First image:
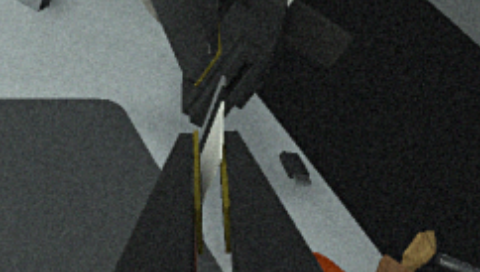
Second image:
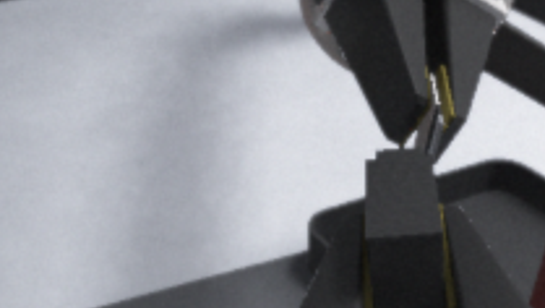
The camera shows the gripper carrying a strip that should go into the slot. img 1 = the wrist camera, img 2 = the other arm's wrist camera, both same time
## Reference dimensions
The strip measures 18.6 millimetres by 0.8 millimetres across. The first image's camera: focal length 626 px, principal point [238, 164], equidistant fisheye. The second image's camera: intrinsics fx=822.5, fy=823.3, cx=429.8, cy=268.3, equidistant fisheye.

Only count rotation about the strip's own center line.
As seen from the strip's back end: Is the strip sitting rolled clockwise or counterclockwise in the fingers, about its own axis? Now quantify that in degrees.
clockwise, 19 degrees
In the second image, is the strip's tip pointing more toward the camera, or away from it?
toward
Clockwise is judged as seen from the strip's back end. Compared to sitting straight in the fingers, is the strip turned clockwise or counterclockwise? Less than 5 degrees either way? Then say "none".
clockwise
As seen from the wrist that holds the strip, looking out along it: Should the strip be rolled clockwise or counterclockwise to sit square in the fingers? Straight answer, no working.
counterclockwise
